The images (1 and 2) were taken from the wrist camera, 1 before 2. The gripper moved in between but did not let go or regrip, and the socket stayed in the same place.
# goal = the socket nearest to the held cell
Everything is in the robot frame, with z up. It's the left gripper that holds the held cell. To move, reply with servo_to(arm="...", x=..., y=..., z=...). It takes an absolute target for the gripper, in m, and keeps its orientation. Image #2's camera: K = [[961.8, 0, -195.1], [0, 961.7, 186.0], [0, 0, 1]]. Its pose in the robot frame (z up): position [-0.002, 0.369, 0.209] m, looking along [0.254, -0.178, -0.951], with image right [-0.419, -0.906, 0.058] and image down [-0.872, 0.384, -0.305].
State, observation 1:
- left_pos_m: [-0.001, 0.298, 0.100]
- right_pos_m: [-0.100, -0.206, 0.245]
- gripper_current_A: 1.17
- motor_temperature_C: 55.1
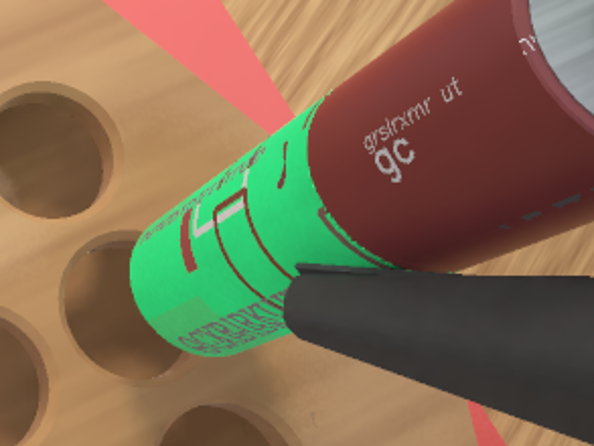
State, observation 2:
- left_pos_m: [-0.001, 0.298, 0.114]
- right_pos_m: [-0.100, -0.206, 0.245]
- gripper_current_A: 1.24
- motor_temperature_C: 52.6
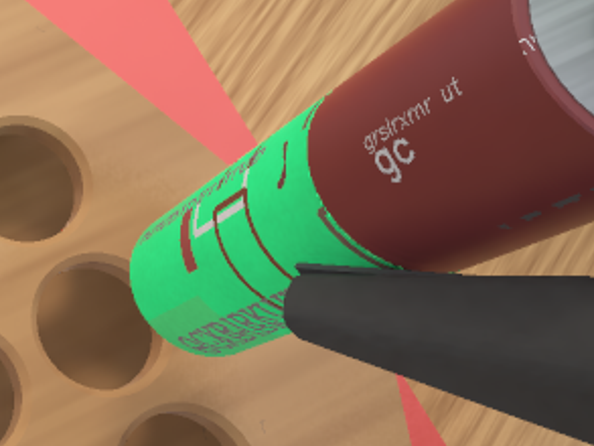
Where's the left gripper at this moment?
[-0.001, 0.298, 0.114]

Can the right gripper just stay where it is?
servo_to(arm="right", x=-0.100, y=-0.206, z=0.245)
